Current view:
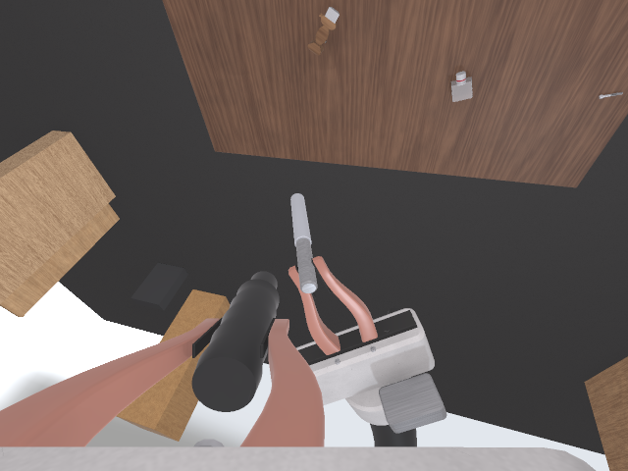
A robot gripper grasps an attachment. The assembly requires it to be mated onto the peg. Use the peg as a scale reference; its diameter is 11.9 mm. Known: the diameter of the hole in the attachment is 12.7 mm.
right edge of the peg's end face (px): (315, 288)
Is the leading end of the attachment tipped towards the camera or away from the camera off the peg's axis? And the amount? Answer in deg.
21 degrees away
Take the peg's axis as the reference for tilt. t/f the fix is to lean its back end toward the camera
false
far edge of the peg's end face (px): (308, 293)
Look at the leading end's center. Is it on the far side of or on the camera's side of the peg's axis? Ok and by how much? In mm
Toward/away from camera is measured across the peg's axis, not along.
12.9 mm to the camera's side
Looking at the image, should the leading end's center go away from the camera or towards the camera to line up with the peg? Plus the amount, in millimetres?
12.9 mm away
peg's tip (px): (309, 288)
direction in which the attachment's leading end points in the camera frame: [-0.01, -0.23, 0.97]
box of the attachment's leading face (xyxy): [250, 270, 277, 296]
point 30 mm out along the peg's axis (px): (313, 323)
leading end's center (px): (263, 283)
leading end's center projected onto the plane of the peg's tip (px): (264, 276)
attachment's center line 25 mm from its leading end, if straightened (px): (262, 314)
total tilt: 21 degrees
